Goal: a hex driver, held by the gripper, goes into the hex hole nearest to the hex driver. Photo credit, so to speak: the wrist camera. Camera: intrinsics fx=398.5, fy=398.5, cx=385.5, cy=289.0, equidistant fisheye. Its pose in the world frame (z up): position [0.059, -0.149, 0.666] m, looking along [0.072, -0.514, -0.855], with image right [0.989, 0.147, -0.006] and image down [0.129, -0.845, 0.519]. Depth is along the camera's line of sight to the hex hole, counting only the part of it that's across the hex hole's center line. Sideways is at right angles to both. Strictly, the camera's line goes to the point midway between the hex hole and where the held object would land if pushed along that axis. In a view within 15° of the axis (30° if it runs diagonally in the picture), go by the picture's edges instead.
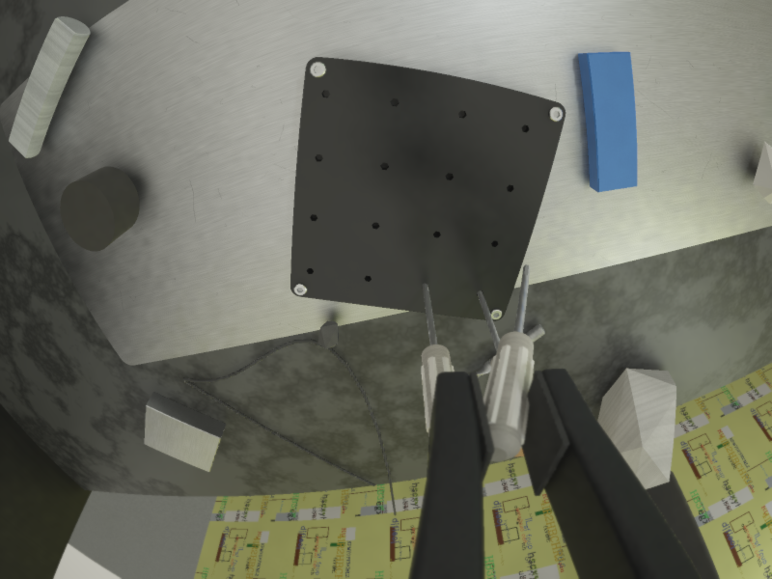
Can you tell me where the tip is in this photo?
(526, 267)

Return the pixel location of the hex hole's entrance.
(494, 243)

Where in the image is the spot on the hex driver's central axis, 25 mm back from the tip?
(523, 296)

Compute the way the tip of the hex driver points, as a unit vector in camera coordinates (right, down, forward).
[0.35, -0.48, 0.80]

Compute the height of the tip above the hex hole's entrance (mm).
27

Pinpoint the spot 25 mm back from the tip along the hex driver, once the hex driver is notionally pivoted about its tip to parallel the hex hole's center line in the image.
(545, 298)

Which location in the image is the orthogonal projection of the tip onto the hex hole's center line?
(509, 270)

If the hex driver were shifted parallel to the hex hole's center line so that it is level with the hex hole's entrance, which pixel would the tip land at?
(510, 241)

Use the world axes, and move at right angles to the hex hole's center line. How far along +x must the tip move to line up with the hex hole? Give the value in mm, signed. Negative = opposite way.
-7

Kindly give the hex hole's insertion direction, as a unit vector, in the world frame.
[0.00, 0.00, -1.00]

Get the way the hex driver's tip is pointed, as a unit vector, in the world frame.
[0.35, 0.04, -0.94]

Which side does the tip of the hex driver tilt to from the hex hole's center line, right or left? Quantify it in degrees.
16 degrees right

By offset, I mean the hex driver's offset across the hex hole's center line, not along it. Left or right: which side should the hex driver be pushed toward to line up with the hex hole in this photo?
left

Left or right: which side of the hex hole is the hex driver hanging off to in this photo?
right

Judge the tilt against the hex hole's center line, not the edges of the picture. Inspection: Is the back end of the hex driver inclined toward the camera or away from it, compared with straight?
The back end is inclined 13° toward the camera.

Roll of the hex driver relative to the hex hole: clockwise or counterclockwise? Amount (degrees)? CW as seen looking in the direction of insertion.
Can't tell exactly from this view: somewhere between 13 degrees clockwise and 30 degrees counterclockwise. A closer look or another angle would help.
